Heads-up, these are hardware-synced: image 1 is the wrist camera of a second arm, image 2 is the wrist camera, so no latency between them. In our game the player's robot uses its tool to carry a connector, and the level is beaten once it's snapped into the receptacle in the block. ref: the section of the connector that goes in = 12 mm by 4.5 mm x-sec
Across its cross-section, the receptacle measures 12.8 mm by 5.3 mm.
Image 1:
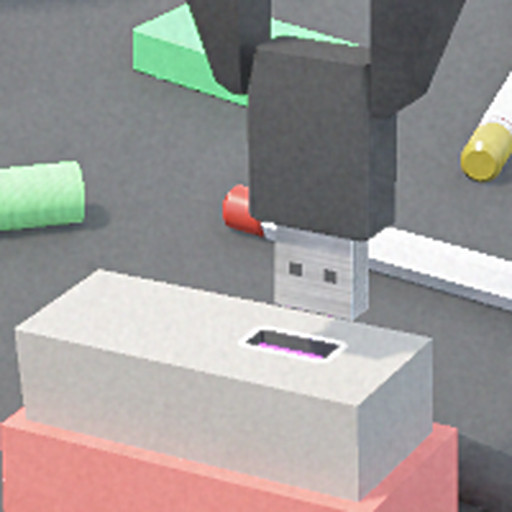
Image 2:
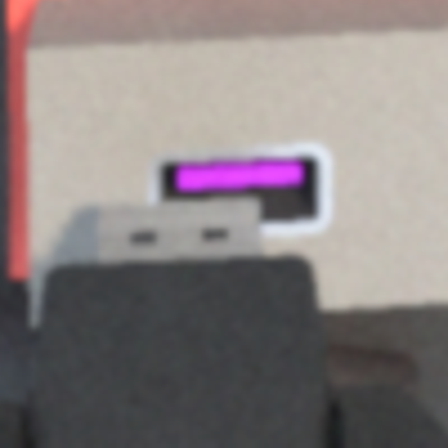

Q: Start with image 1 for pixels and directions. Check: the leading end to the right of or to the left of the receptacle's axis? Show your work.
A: Leading end at [321, 307], receptacle at [292, 344]
Gap along the axis ≈ 6.5 mm
Pushed straight in, it lands at [323, 351]
Its miss has a component of 30.5 px to the right
Scale that way ≈ 7.34 px/mm
Offset = 30.5 / 7.34 = 4.2 mm
Answer: Right
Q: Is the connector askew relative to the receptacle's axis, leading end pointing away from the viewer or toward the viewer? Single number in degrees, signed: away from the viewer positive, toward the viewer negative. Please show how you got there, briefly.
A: If it were straight, the connector would be seen about 65° from end-on
It's seen about 67° from end-on
Its back end leans 67 - 65 = 2° away from the viewer, so its leading end points toward the viewer
Answer: -2
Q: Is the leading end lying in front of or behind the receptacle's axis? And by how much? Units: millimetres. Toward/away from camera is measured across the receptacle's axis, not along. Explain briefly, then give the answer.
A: Image 1: leading end at [321, 307], receptacle at [292, 344]
Image 2: leading end at [179, 229], receptacle at [239, 191]
Let g be the gap along the axis, d the offset away from image 1's camera, and s the offset to the right in image 1
s ≈ 4.2 mm
In image 1 it looks 4.7 mm out along the axis: 0.9 g + 0.44 d = 4.7
In image 2 it looks 2.0 mm out along the axis: 0.38 g + 0.84 d + 0.4 s = 2.0
Solving: g = 6.5 mm, d = -2.5 mm
Answer: In front, 2.5 mm
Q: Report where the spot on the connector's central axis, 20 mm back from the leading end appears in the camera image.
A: [321, 162]
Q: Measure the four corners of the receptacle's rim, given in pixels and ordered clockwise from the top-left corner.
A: [242, 343], [261, 328], [342, 345], [323, 361]
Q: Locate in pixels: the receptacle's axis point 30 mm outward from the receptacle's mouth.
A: [283, 133]
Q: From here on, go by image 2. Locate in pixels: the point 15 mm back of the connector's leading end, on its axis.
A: [180, 335]
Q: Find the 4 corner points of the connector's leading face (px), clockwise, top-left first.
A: [99, 203], [258, 197], [258, 255], [99, 262]
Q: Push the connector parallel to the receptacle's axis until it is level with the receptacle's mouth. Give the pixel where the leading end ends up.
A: [178, 194]
